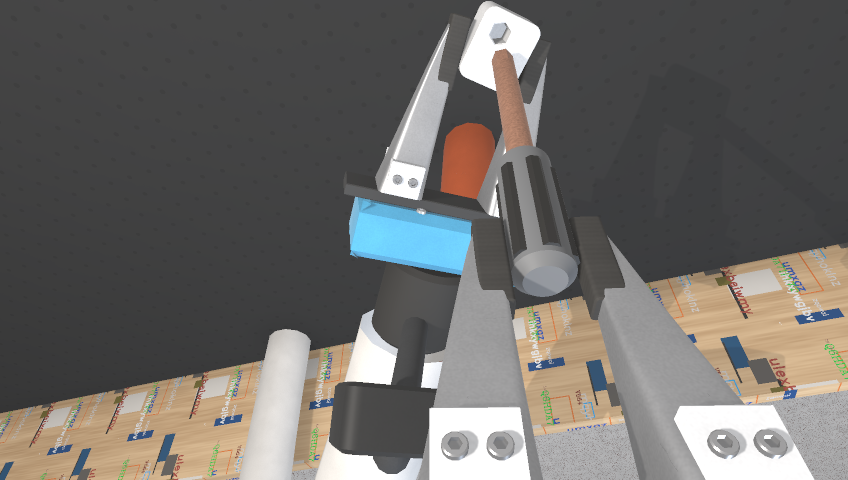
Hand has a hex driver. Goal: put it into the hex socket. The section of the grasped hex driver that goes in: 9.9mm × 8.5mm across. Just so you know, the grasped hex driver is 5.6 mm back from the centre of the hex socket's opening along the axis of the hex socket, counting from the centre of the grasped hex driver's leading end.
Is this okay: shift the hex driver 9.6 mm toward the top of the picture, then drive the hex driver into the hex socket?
Not yet. Tilt the hex driver's tail end 6° to the right and 11° toward the top of the picture, pivoting on its tip. Twist it 9° clockwise, as seen from its tail end. Then make that move, and slide it straight in.
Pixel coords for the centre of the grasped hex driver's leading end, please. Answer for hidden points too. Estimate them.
(502, 57)
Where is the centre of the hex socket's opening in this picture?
(500, 33)
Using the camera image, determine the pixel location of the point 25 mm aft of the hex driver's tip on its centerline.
(506, 83)
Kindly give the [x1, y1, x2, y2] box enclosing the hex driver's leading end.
[493, 49, 510, 66]
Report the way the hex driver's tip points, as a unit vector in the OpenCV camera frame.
[0.02, -0.68, 0.73]
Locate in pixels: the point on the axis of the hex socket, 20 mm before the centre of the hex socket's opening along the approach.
(509, 43)
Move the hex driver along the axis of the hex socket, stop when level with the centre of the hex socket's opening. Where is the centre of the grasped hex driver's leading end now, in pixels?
(499, 55)
